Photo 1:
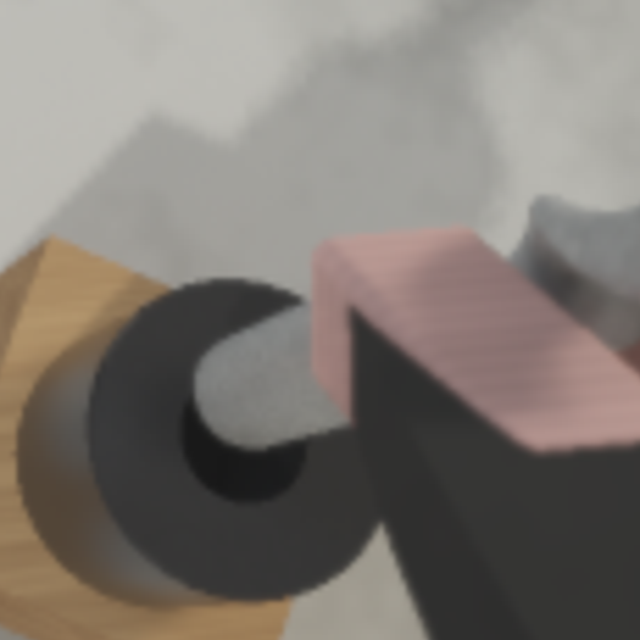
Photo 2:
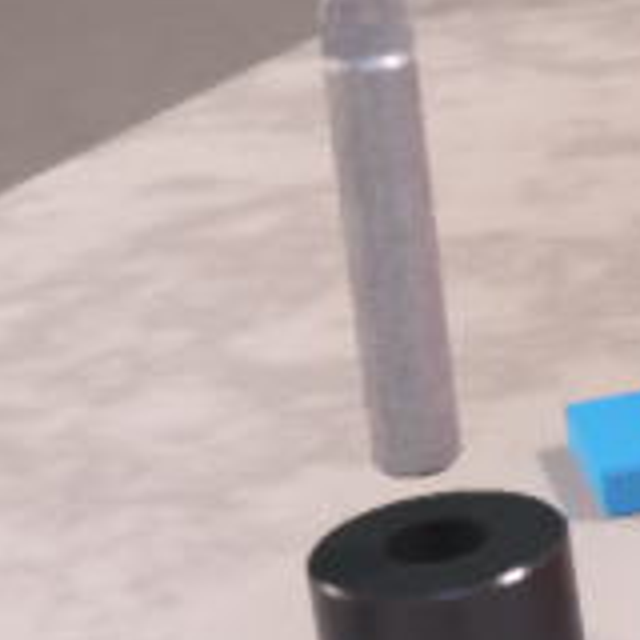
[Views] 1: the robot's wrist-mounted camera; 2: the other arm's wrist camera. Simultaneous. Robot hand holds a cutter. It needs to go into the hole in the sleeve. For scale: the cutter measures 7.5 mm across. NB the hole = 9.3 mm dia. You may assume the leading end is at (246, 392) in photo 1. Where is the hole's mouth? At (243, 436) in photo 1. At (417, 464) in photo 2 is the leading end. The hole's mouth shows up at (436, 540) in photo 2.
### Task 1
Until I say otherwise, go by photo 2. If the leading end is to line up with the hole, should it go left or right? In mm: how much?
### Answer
Right, 0.6 mm

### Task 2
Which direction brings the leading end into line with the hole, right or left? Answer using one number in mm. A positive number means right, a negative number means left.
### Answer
0.6

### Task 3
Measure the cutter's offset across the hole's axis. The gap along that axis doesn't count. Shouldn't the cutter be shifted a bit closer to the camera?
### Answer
No

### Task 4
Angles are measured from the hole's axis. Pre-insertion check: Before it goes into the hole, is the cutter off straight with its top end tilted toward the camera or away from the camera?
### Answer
Its top end is tilted 2° toward the camera.

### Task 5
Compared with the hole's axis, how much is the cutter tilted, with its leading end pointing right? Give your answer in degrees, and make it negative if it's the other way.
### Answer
-2

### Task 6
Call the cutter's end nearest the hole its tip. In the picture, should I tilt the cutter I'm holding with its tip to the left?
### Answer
No
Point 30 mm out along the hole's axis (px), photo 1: (387, 395)
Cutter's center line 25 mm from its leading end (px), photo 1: (351, 354)
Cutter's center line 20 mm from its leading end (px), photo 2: (390, 234)
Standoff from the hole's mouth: 8.2 mm
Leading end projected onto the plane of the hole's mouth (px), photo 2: (432, 555)
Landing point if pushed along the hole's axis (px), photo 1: (213, 403)

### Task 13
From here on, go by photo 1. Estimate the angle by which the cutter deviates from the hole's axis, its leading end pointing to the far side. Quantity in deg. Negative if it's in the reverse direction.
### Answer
3

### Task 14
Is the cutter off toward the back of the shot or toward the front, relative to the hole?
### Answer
Toward the front

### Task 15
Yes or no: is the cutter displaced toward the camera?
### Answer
Yes

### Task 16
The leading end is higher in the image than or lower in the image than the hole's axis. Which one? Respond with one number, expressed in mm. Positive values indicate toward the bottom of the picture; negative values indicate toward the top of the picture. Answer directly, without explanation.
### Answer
-2.8
